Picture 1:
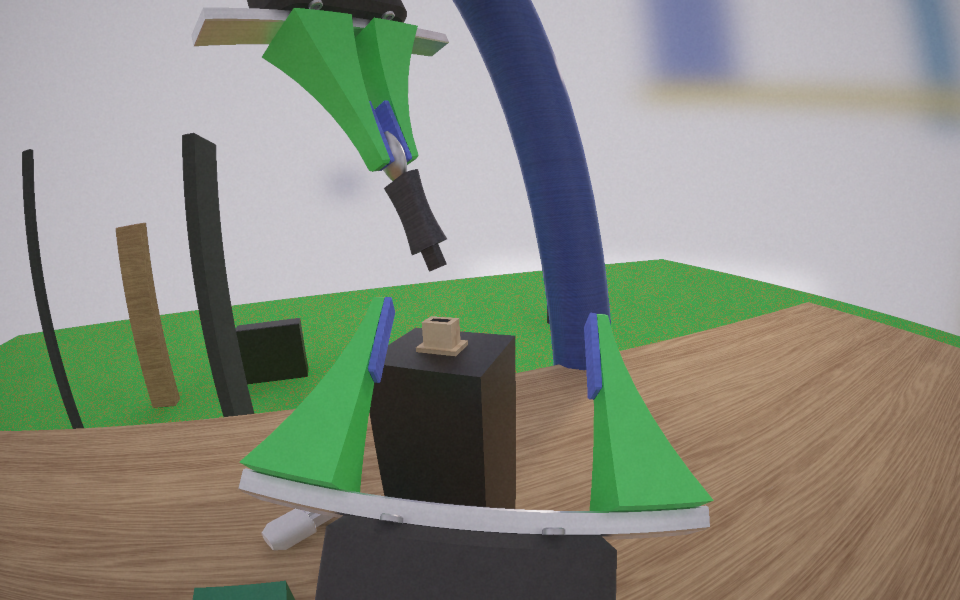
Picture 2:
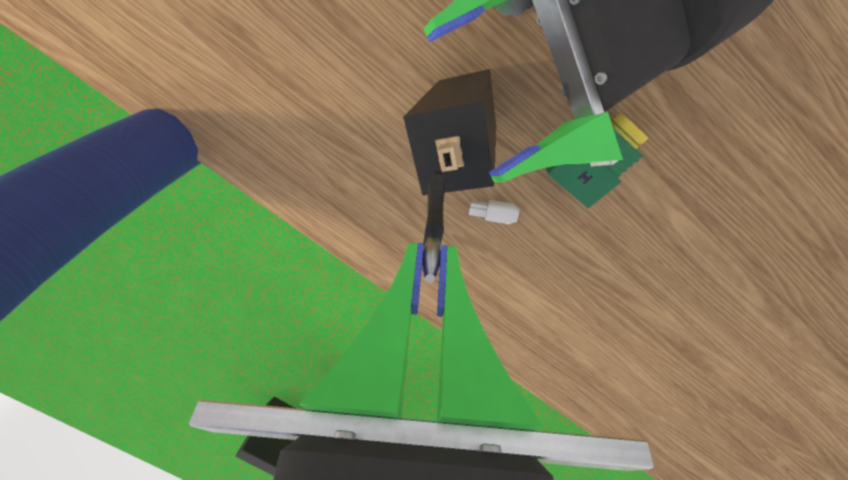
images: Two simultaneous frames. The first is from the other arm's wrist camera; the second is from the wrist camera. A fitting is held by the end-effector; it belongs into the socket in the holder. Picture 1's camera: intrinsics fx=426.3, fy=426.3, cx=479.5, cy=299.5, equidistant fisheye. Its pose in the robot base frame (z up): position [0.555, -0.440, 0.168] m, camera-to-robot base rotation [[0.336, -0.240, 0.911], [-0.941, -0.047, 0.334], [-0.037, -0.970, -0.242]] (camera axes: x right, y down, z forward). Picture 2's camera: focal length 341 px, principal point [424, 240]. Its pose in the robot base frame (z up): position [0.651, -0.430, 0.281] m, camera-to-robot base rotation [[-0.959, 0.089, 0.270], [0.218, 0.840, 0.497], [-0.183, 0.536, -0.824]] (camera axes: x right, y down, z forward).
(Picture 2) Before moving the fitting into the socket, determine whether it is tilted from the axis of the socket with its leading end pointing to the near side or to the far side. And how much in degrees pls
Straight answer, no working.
19° to the near side

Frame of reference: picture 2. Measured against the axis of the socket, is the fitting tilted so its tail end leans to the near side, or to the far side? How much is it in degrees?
19° to the far side

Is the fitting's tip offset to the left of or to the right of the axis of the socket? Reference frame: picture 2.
Left

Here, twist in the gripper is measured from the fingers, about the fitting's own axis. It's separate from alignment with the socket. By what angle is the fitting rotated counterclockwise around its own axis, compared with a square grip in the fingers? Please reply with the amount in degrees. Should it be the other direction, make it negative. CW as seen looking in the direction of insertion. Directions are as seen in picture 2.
-4

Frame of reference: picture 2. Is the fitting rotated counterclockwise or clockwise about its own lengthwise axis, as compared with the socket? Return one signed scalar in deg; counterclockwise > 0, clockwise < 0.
-21

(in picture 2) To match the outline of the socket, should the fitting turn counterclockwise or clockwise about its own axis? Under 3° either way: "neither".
Counterclockwise

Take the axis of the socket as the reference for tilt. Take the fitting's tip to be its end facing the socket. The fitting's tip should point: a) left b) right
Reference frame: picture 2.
b

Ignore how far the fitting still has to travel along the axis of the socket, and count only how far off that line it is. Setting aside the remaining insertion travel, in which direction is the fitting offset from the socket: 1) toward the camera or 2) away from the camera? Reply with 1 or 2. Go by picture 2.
2

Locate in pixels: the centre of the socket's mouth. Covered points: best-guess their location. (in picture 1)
[440, 320]

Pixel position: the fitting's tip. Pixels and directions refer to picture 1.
[438, 268]

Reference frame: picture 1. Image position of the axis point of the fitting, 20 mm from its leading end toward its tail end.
[414, 213]

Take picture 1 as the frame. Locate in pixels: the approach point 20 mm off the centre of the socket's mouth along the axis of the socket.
[437, 261]

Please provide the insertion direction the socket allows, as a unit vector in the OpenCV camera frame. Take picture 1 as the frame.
[0.04, 0.97, 0.24]

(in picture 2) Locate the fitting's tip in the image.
[437, 176]

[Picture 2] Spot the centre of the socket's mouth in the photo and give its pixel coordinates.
[447, 159]

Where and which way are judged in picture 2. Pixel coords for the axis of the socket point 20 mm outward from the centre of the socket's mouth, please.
[441, 176]

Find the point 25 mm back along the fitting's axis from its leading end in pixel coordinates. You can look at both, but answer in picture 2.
[434, 221]

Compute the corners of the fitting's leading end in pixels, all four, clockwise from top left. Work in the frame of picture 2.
[435, 170], [442, 171], [440, 181], [433, 181]

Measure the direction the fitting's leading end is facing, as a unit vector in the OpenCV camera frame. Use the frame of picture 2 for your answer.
[0.08, -0.81, 0.58]

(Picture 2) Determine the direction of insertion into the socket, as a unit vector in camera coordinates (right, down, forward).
[0.18, -0.54, 0.82]

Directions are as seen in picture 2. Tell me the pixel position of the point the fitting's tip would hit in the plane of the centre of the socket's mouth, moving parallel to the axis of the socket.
[443, 161]

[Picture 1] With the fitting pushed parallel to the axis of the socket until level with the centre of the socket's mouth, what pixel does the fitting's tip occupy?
[441, 318]
